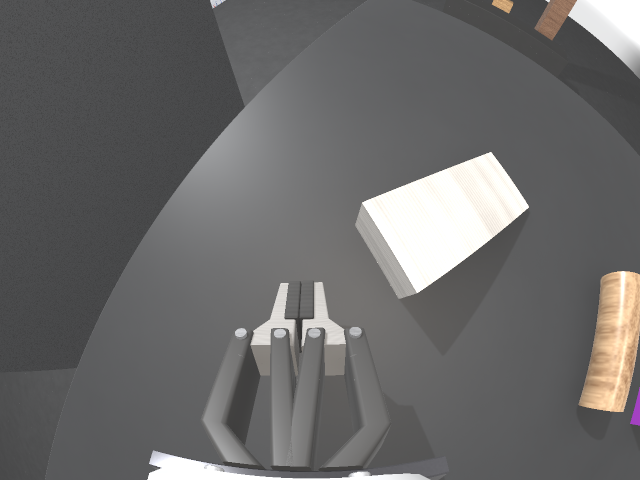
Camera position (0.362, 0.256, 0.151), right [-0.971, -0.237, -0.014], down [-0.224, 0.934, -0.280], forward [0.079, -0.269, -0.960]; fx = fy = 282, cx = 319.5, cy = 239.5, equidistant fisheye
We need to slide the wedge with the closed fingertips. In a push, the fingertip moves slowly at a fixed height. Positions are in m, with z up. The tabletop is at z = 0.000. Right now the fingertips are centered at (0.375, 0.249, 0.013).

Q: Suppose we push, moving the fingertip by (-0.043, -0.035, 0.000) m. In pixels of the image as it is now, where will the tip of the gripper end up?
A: (401, 251)

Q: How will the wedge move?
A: It slides along with almost no turn.

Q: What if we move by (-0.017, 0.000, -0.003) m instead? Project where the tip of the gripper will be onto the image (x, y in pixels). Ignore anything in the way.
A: (336, 307)

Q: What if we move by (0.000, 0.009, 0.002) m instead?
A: (297, 317)

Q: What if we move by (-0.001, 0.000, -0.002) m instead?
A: (304, 300)
